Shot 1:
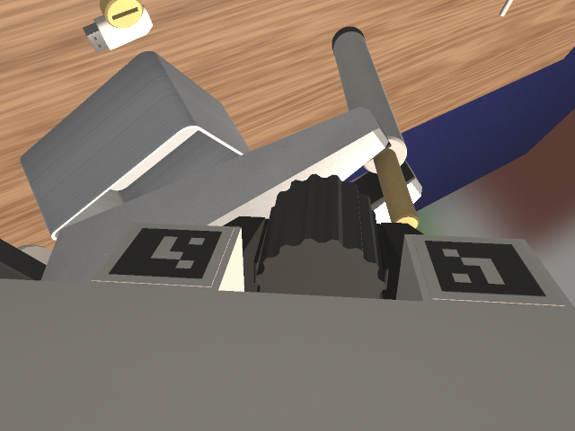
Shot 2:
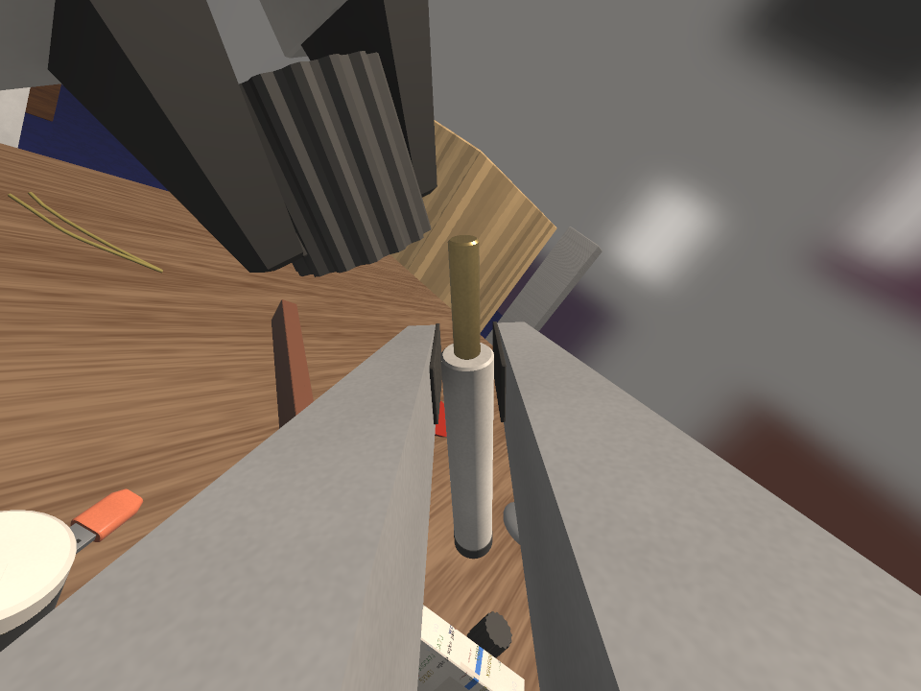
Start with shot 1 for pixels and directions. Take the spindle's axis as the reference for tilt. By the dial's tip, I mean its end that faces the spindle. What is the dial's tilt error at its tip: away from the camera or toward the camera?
The tip is off by 12° away from the camera.
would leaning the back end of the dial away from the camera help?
yes
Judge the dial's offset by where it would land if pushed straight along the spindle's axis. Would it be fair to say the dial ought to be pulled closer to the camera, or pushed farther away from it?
pushed
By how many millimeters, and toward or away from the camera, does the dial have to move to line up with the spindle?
10.7 mm away from the camera.
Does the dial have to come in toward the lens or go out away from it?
out
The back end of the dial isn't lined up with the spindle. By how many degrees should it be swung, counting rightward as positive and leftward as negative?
+4°
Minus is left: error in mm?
-18.4 mm
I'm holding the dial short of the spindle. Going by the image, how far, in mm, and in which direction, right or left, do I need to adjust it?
18.4 mm, right
